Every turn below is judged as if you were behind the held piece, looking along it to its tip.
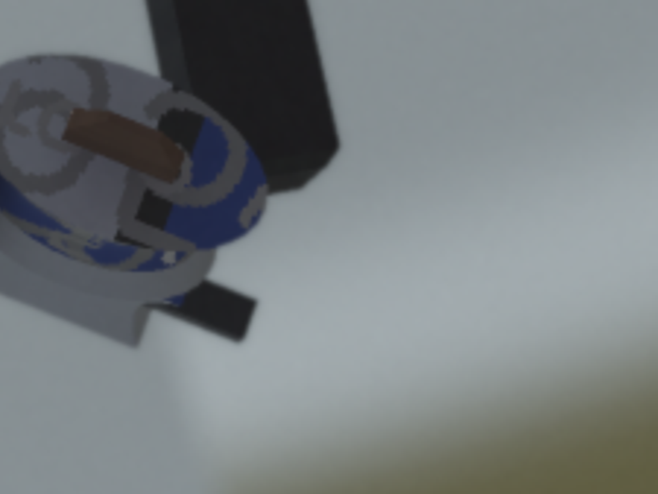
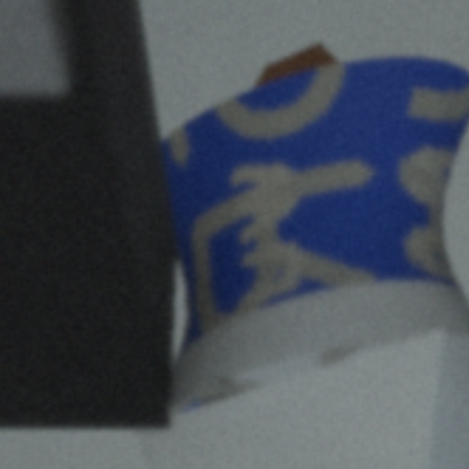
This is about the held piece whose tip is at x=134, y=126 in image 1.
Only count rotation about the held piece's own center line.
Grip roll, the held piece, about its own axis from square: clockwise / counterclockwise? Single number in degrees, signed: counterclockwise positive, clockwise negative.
32
